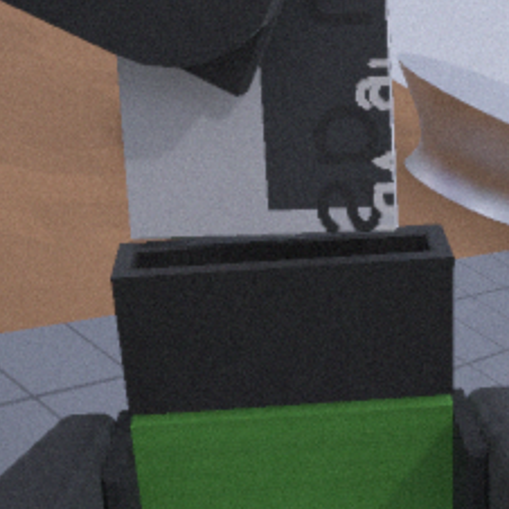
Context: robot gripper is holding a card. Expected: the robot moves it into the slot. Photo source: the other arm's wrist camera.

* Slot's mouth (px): (282, 249)
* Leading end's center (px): (263, 234)
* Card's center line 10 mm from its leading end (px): (256, 121)
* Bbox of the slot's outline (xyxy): [132, 231, 431, 268]
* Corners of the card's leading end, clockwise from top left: (131, 240), (138, 238), (398, 229), (395, 231)
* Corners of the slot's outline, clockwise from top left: (137, 249), (424, 231), (431, 249), (132, 268)
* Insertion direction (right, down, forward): [0.04, 0.90, 0.44]
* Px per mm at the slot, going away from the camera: 4.4
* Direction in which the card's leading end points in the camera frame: [0.05, 0.99, 0.16]
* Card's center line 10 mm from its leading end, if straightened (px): (255, 126)
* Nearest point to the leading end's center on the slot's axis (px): (281, 238)
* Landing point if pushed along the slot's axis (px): (264, 245)

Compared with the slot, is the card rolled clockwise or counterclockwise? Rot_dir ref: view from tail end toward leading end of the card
Clockwise

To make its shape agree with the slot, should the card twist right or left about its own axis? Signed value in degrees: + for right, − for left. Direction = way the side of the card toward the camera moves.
12

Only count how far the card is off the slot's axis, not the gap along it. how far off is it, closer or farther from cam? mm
farther, 1 mm

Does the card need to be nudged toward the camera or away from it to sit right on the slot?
Toward it

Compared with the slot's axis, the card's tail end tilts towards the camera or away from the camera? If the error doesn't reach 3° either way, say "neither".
Away
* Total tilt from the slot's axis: 17°
